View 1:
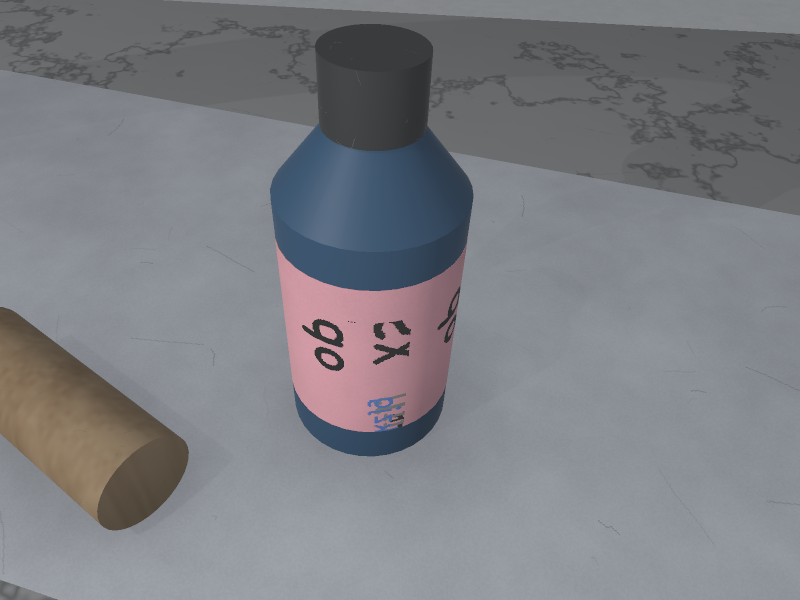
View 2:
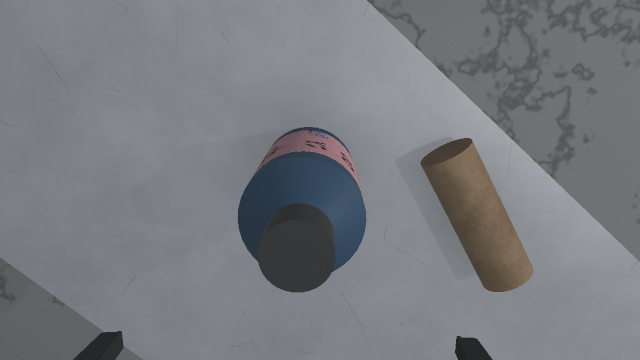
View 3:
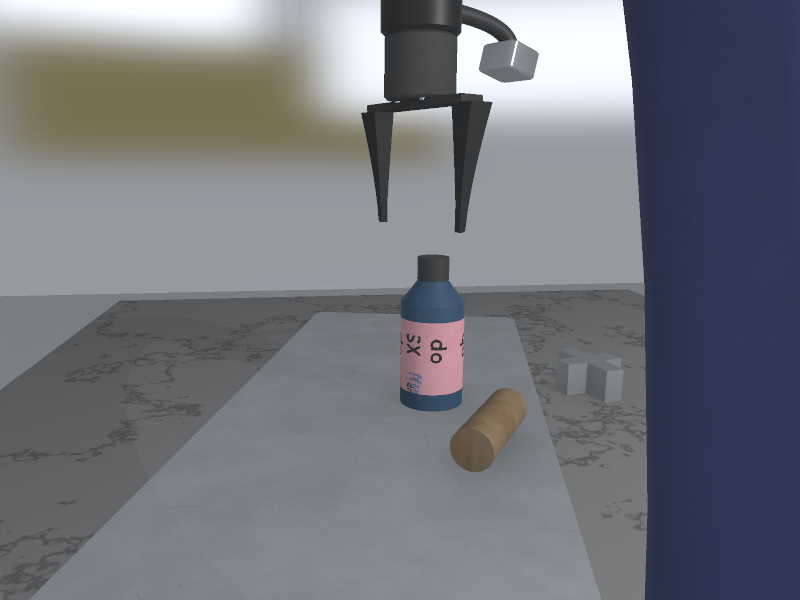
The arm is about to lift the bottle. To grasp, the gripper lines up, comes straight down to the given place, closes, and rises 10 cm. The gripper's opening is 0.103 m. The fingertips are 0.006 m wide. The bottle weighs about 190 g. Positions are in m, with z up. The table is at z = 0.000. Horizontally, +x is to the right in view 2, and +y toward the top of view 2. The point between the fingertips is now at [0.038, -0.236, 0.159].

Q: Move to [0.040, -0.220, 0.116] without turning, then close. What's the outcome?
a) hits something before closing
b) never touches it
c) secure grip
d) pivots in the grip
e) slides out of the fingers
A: c

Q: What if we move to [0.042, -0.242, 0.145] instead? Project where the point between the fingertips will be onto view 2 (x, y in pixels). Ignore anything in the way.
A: [302, 333]
